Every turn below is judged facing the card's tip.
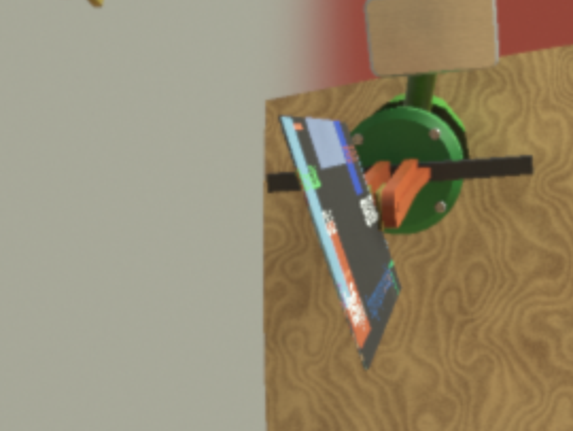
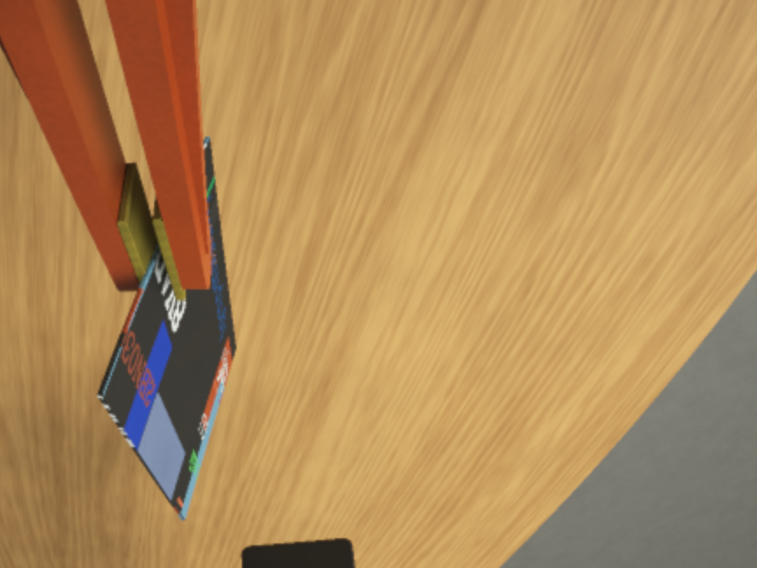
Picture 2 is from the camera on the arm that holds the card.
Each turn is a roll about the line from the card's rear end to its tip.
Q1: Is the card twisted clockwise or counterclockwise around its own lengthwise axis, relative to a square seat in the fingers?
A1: counterclockwise
